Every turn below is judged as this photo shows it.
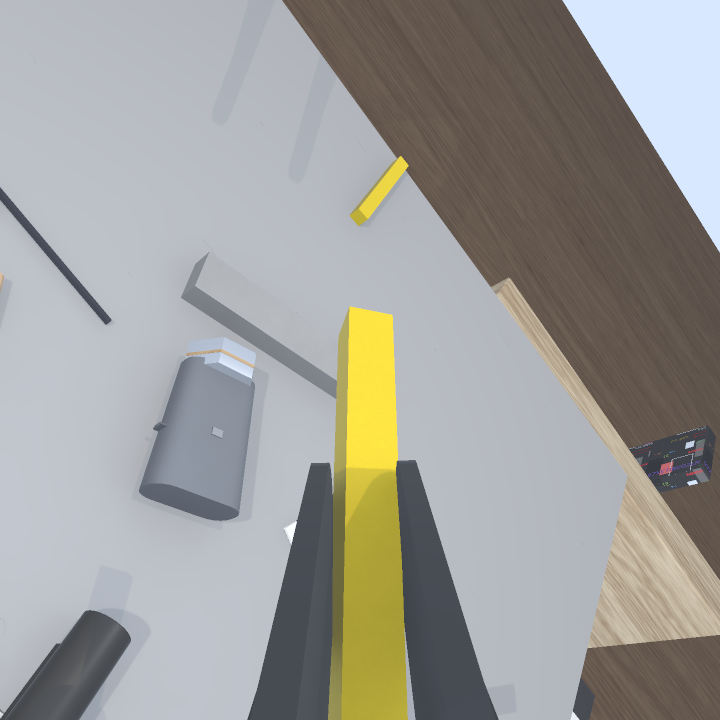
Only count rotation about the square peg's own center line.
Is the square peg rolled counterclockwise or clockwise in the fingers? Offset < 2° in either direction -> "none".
clockwise
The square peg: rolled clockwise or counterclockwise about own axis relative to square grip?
clockwise
